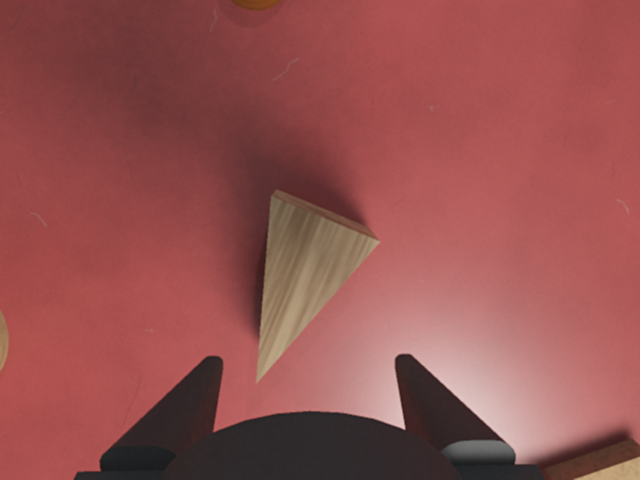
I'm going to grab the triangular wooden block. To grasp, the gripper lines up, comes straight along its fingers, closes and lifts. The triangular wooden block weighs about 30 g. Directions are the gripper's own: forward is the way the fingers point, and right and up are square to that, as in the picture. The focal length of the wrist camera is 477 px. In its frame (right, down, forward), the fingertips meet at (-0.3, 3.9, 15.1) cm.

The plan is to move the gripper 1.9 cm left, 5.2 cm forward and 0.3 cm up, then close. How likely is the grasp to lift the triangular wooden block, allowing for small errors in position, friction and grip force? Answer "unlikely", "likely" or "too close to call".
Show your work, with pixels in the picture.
Open fingertips: (196, 273) and (328, 272)
Their height above the table: 1.7 cm
Way in: a finger hits the triangular wooden block at (330, 298).
Answer: unlikely
